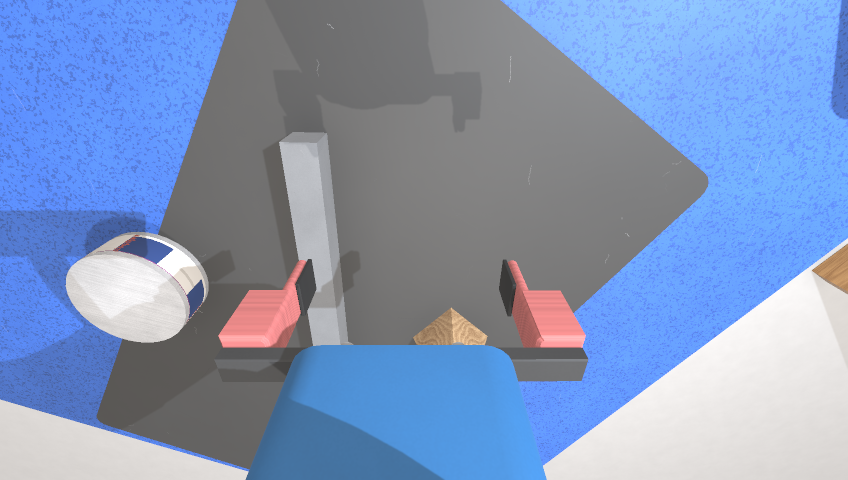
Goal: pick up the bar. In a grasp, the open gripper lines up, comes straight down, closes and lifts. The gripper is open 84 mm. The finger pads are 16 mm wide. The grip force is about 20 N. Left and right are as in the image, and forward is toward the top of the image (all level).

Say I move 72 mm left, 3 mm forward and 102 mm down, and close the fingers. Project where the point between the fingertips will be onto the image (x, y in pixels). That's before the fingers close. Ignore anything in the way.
(307, 188)

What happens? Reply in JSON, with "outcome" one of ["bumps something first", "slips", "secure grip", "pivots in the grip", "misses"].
{"outcome": "secure grip"}

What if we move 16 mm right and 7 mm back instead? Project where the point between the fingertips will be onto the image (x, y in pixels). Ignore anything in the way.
(443, 287)

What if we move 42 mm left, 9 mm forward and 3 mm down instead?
(314, 254)
